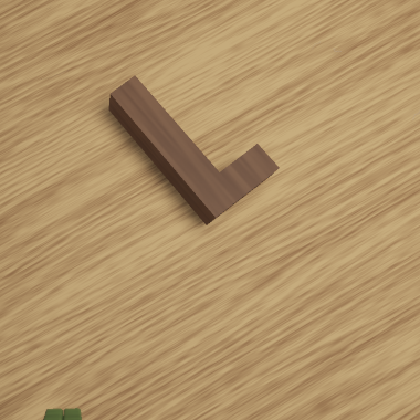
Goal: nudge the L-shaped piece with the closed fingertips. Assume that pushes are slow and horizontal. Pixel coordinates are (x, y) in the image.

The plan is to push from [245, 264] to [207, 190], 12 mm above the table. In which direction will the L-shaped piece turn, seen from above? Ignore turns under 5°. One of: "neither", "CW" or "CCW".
neither
